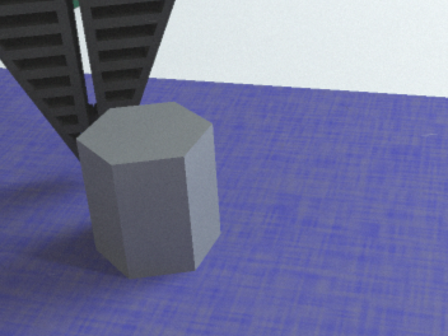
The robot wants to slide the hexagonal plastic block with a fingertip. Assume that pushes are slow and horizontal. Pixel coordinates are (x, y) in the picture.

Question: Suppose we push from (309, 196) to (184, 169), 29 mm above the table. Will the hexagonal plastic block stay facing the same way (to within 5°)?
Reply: Yes
